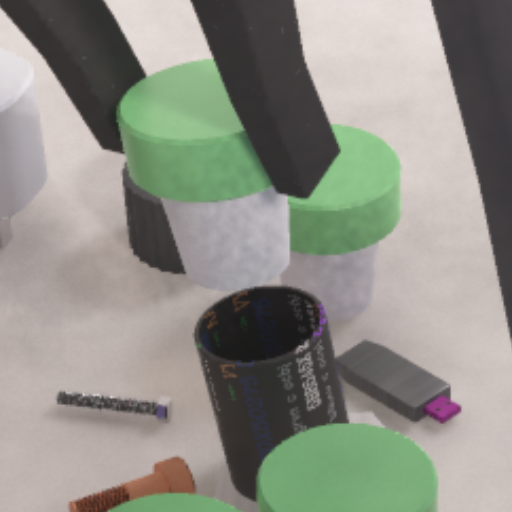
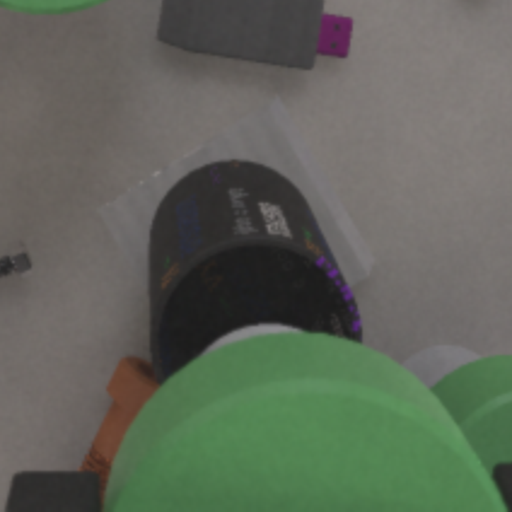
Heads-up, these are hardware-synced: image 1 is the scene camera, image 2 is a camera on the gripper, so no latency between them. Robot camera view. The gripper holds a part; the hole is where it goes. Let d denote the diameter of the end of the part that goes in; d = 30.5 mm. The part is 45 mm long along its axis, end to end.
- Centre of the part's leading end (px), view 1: [237, 262]
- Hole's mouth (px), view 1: [259, 323]
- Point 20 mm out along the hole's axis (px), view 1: [244, 259]
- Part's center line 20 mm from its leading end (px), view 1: [224, 191]
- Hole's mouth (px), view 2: [256, 341]
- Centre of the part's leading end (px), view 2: [268, 418]
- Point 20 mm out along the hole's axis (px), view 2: [270, 402]
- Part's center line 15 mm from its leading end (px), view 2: [280, 466]
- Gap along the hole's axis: 20.2 mm
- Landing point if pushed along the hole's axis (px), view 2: [254, 355]
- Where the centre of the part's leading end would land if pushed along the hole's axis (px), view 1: [253, 328]
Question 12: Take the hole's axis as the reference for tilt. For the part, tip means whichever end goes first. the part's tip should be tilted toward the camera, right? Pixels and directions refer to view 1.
no
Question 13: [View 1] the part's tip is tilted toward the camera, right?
yes
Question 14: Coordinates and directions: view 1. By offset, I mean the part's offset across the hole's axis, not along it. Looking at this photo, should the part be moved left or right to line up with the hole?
It should be moved right.
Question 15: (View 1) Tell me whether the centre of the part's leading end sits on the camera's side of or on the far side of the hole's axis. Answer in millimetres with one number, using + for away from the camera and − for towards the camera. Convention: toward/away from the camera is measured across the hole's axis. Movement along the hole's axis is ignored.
-1.4
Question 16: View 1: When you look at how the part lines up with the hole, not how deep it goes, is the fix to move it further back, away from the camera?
Yes
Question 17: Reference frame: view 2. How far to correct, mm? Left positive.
-0.7 mm
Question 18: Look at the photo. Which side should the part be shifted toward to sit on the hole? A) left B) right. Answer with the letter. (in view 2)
B
